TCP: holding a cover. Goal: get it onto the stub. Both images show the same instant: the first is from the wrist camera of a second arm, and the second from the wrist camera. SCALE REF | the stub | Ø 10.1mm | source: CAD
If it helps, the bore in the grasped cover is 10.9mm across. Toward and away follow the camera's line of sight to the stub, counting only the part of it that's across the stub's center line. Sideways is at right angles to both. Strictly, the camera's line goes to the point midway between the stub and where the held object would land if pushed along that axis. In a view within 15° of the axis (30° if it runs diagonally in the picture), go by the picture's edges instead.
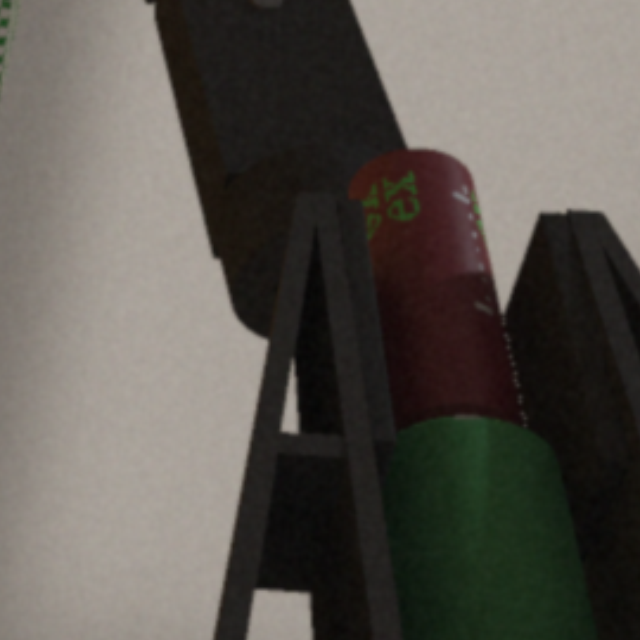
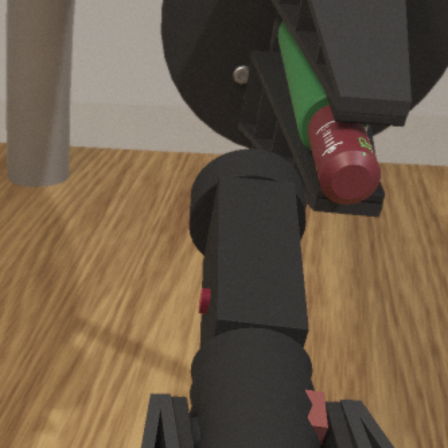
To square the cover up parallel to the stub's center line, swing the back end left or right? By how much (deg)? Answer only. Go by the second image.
Right, 3°
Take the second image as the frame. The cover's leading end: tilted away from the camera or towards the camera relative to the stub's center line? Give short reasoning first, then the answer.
Leading end at (245, 195)
50 mm back along its center line: (251, 394)
If it were straight, that would be at (257, 349)
The difference has a component of 45.9 px away from the camera
At about 6.18 px/mm, that's 45.9 / 6.18 = 7.4 mm
Its back end leans asin(7.4 / 50) = 9° that way, so its leading end points towards the camera
Final answer: Towards
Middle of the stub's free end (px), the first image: (408, 176)
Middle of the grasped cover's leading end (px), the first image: (333, 284)
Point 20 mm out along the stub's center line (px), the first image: (382, 21)
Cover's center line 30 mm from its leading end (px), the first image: (265, 65)
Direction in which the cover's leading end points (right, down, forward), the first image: [0.08, 0.67, -0.74]
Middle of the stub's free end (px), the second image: (351, 181)
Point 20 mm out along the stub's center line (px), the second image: (367, 232)
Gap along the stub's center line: 3.1 mm
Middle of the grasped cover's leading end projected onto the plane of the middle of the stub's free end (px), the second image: (245, 188)
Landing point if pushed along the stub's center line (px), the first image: (336, 310)
